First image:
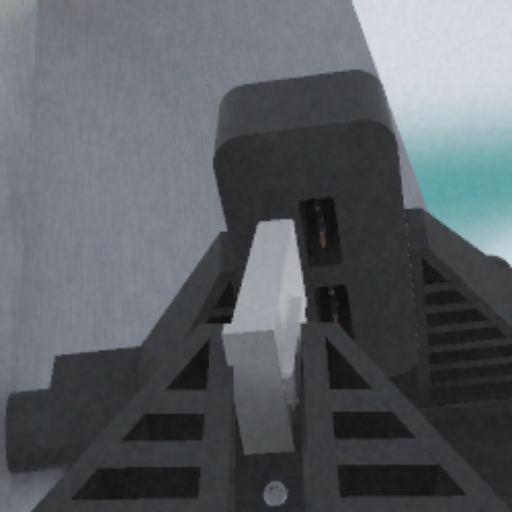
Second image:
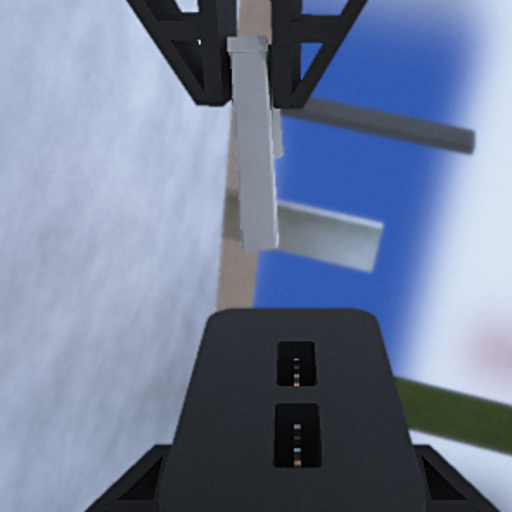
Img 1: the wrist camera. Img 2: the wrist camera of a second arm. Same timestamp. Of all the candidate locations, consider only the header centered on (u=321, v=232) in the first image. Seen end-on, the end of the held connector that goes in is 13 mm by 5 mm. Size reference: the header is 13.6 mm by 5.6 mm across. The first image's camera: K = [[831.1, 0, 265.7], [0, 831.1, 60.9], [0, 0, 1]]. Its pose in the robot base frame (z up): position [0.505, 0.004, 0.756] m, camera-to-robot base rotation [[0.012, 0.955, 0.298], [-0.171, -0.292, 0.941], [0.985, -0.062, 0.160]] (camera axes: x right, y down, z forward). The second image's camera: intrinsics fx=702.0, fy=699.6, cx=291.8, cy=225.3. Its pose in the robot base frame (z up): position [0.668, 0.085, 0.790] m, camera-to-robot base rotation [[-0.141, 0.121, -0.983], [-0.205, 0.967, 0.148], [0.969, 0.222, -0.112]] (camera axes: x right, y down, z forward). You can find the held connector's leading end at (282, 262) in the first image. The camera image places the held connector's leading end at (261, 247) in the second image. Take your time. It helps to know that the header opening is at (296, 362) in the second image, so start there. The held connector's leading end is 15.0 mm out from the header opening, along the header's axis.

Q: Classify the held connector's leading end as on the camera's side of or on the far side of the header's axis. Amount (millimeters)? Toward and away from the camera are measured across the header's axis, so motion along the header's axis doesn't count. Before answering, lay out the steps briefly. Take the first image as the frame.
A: The first image: leading end at (282, 262), header at (321, 232)
The second image: leading end at (261, 247), header at (296, 362)
Let g be the gap along the axis, d the offset away from the first image's camera, and s the offset to the right in the first image
s ≈ -6.0 mm
In the first image it looks 3.7 mm out along the axis: 0.63 g + 0.78 d + 0.03 s = 3.7
In the second image it looks 16.8 mm out along the axis: 0.88 g - 0.46 d - 0.04 s = 16.8
Solving: g = 15.1 mm, d = -7.2 mm
So: 7.2 mm to the camera's side

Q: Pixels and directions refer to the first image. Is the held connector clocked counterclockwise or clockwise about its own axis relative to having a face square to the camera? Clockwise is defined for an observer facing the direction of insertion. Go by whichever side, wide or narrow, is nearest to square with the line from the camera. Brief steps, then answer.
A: Across its leading end, its midline runs from (264, 263) to (300, 260)
Square to the camera, that would run from (264, 258) to (299, 265)
So it's rolled about 18° counterclockwise
So: Counterclockwise

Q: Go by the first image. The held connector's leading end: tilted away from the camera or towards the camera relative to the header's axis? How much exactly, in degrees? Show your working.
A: If it were straight, the held connector would be seen about 41° from end-on
It's seen about 27° from end-on
Its tail end leans 41 - 27 = 14° towards the camera, so its leading end points away from the camera
So: 14° away

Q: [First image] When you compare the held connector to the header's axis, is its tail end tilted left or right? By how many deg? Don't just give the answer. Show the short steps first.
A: Leading end at (282, 262)
20 mm back along its center line: (268, 342)
If it were straight, that would be at (283, 375)
The difference has a component of 13.6 px left
At about 8.5 px/mm, that's 13.6 / 8.5 = 1.6 mm
Its tail end leans asin(1.6 / 20) = 5° that way, so its leading end points right
So: 5° left

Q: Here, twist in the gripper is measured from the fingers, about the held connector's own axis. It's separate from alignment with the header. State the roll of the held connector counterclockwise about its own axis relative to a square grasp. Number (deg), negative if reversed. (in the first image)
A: 9

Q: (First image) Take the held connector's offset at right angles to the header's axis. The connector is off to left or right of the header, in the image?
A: Left

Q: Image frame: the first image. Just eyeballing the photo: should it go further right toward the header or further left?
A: It should go further right.

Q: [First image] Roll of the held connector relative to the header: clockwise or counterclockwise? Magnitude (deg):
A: 1° counterclockwise

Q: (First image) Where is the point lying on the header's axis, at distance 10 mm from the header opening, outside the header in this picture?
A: (324, 275)

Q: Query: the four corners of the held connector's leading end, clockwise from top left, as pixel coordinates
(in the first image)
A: (257, 221), (293, 217), (306, 302), (272, 305)

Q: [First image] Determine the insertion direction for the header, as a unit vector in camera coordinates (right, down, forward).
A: [0.01, -0.45, 0.89]

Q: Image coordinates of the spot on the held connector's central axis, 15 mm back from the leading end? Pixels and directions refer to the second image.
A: (255, 147)

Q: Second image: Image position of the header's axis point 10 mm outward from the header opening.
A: (296, 298)

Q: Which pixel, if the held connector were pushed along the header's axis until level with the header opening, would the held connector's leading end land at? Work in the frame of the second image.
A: (262, 338)

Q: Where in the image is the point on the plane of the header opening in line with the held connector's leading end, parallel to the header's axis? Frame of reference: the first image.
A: (281, 198)

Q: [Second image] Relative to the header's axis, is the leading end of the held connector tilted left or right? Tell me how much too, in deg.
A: 3° right

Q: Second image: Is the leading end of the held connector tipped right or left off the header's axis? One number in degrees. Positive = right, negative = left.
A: 3

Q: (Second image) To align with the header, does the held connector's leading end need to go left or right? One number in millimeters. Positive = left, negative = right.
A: -5.0

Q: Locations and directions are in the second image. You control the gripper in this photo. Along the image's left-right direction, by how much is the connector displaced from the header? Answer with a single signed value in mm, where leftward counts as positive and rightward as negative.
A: +5.0 mm
